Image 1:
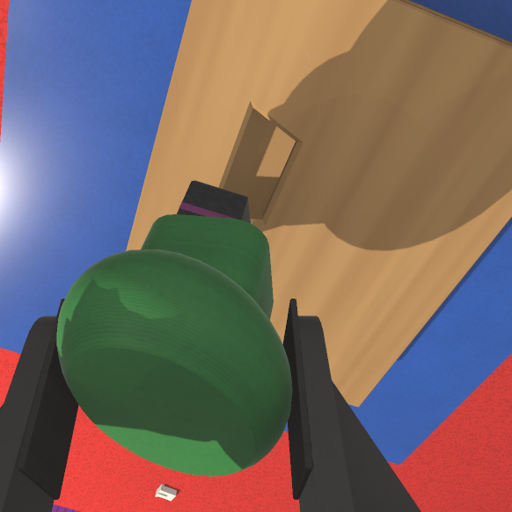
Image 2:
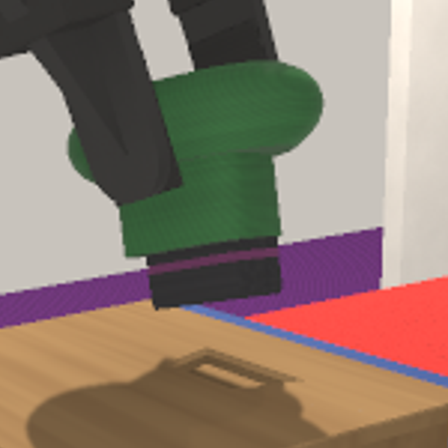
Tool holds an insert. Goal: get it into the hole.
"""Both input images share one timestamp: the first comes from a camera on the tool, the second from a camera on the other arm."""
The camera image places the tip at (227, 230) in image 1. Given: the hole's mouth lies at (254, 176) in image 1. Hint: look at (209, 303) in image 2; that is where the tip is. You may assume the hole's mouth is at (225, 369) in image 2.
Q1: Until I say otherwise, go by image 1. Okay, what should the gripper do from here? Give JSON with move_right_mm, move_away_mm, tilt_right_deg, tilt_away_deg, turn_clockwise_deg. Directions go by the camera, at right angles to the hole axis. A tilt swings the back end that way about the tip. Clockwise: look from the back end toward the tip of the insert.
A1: {"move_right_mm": 3.6, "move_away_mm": -6.9, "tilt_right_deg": 6, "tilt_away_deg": -13, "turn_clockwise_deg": 23}
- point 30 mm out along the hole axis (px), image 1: (244, 264)
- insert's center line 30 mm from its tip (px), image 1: (182, 367)
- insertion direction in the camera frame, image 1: [0.09, -0.56, 0.82]
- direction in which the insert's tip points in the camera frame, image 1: [0.22, -0.72, 0.66]
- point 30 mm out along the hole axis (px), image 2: (224, 201)
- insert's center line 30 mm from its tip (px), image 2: (189, 138)
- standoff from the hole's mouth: 10.5 mm
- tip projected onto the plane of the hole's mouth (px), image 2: (209, 358)
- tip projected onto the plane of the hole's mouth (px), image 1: (232, 203)
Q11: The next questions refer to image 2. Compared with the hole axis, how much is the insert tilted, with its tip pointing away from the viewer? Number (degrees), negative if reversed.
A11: -14
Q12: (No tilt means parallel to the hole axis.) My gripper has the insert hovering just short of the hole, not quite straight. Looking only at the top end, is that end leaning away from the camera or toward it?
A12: Away from the camera.
